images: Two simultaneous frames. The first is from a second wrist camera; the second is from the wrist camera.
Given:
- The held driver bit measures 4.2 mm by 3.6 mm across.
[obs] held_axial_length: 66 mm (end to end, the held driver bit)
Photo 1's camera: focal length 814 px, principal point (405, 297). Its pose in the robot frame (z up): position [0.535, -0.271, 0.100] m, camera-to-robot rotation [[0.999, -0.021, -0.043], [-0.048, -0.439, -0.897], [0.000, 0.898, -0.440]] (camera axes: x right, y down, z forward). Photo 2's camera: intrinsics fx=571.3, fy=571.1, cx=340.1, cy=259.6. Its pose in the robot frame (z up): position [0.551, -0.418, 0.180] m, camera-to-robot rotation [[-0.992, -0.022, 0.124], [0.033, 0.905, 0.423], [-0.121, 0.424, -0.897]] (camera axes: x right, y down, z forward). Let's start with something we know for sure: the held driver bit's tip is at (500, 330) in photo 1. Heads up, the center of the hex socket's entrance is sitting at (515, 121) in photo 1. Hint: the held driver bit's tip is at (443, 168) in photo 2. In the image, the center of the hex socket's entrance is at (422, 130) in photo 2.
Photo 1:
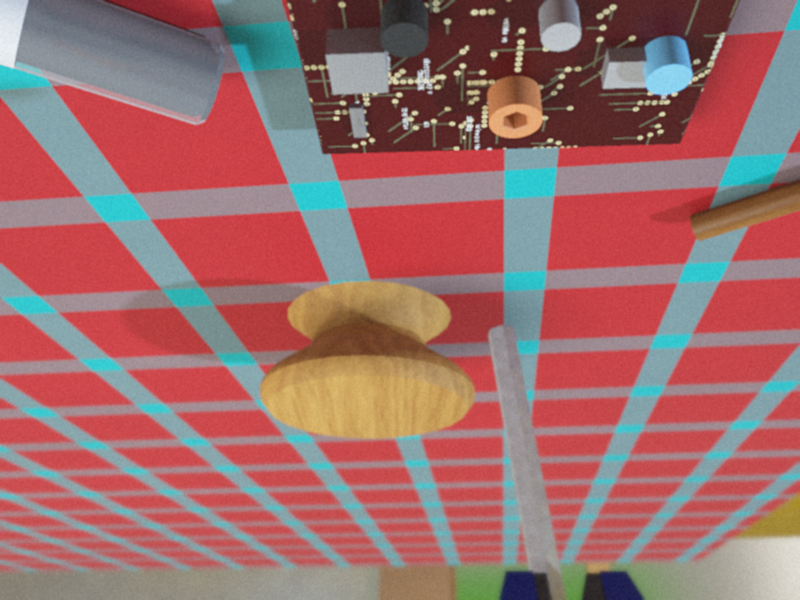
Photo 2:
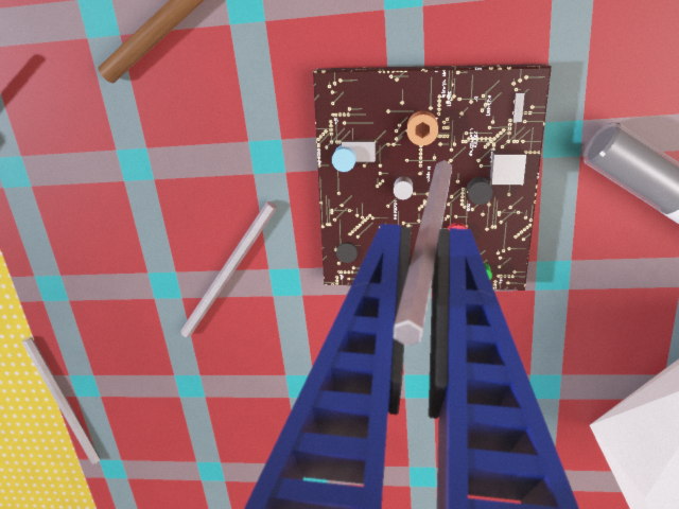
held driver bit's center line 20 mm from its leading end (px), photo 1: (524, 461)
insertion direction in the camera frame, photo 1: [0.00, -0.90, 0.44]
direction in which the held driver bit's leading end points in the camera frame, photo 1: [-0.11, -0.87, 0.49]
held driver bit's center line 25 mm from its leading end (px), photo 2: (434, 211)
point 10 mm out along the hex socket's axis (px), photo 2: (422, 138)
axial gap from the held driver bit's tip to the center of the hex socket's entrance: 38.4 mm
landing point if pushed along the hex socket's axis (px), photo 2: (438, 131)
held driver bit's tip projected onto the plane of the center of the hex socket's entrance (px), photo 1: (488, 121)
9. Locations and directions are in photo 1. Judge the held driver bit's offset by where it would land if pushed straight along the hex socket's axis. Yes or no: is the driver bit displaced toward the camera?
Yes
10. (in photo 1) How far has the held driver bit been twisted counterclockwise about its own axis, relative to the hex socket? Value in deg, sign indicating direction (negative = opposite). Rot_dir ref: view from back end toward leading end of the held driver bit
-3
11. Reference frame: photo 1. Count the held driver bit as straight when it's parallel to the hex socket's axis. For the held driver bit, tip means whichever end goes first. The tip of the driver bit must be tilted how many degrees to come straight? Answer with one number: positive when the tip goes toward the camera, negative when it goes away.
+2°
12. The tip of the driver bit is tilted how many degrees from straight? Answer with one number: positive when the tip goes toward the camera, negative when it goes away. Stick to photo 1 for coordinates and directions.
-2°
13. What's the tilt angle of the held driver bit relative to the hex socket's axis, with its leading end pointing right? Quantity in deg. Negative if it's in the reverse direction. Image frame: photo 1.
-6
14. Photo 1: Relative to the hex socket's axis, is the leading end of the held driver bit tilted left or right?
left
